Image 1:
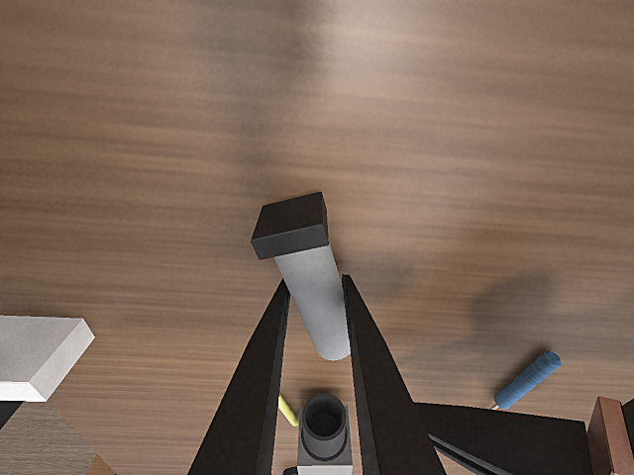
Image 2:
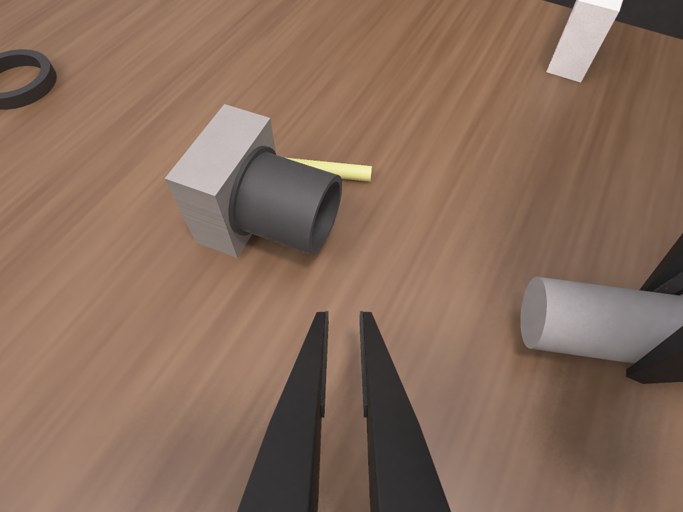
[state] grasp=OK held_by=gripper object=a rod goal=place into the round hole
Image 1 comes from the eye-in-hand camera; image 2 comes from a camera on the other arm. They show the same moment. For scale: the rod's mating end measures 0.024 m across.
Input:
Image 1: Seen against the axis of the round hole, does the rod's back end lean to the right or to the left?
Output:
Left
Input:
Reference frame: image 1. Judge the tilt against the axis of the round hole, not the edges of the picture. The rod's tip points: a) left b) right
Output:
b
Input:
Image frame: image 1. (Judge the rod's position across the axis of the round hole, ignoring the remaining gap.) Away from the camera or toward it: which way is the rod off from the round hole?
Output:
away
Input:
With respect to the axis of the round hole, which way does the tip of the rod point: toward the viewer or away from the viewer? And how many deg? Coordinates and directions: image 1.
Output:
1° away
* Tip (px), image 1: (335, 340)
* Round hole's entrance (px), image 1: (323, 415)
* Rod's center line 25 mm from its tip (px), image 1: (324, 310)
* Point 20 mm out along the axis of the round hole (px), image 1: (323, 400)
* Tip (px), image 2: (532, 312)
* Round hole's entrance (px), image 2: (326, 215)
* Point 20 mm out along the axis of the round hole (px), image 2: (377, 233)
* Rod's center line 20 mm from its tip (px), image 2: (594, 320)
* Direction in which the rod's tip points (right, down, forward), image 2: [-0.99, -0.13, 0.07]
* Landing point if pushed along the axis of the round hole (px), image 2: (319, 237)
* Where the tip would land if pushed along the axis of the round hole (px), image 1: (333, 408)
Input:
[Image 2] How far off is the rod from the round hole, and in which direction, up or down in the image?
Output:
8.3 mm down
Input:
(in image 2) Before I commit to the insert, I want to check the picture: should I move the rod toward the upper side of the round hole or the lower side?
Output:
Move it toward the upper side in the picture.
